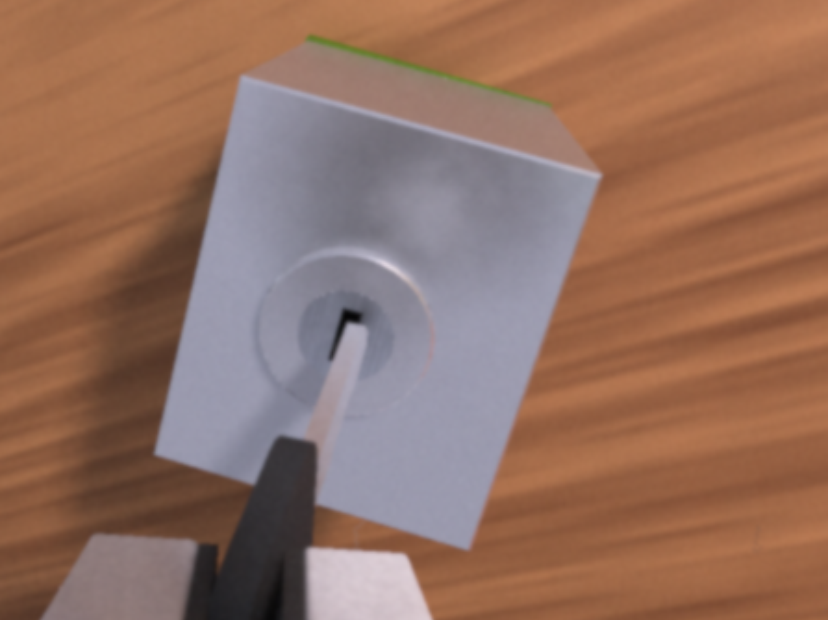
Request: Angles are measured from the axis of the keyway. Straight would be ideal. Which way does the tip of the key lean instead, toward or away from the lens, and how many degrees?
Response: Toward the lens, 11°
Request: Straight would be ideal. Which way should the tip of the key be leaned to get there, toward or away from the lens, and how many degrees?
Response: Away from the lens, 11°
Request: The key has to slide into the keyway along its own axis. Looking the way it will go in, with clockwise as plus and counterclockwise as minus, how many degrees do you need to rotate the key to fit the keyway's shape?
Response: +9°
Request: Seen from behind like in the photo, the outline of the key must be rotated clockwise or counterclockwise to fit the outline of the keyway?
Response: clockwise
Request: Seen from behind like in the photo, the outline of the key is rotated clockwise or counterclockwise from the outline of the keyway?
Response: counterclockwise
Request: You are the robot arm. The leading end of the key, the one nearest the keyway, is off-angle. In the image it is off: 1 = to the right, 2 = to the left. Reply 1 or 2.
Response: 1
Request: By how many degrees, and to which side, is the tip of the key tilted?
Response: 3° to the right
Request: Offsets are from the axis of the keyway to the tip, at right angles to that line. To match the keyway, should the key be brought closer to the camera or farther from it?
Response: Farther
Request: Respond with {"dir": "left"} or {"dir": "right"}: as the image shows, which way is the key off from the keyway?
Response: {"dir": "right"}
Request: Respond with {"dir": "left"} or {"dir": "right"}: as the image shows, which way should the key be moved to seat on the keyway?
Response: {"dir": "left"}
